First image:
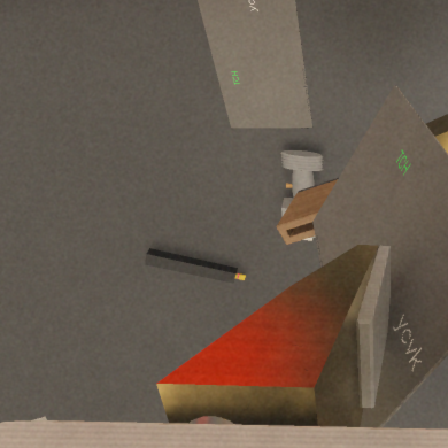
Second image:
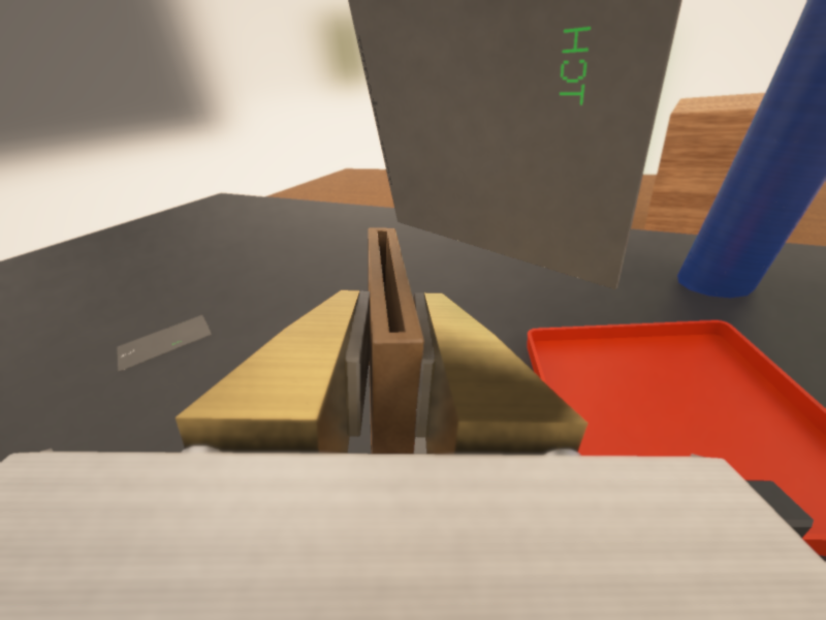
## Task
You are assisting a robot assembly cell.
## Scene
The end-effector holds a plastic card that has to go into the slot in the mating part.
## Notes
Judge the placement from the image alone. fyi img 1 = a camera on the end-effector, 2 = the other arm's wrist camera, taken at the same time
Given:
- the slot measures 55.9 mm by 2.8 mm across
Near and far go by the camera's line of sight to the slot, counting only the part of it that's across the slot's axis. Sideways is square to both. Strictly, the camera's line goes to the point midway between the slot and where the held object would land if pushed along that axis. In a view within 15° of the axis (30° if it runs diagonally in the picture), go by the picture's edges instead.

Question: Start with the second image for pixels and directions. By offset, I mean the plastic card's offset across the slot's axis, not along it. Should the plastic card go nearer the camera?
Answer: No
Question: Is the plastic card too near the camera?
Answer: Yes
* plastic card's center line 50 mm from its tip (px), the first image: (386, 251)
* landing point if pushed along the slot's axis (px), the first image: (353, 152)
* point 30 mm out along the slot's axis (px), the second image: (391, 121)
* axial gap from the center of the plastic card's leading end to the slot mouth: 7.1 mm
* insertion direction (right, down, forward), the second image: [-0.06, 0.87, 0.48]
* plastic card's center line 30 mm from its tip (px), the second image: (475, 89)
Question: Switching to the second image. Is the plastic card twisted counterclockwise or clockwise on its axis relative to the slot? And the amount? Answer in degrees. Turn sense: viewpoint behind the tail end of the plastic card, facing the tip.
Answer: counterclockwise, 38°
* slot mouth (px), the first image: (358, 211)
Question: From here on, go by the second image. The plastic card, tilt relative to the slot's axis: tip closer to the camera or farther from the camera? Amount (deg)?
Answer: farther, 13°
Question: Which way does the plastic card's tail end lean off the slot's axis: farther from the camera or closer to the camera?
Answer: closer
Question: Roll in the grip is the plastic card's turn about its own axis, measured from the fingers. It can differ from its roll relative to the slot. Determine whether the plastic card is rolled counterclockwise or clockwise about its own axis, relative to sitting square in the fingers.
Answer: clockwise
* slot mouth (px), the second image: (387, 266)
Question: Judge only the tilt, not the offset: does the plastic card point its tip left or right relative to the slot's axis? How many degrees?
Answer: right, 12°
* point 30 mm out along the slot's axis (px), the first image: (350, 248)
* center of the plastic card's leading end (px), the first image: (351, 158)
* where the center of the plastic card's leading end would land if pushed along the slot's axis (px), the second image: (480, 278)
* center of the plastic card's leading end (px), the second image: (485, 248)
